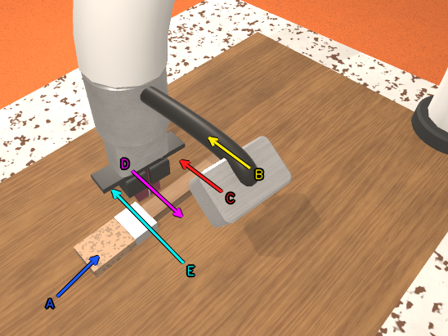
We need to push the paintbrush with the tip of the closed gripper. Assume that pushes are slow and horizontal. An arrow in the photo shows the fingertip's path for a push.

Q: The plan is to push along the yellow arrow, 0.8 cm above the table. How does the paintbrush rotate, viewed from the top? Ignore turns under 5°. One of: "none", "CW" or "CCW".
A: CCW
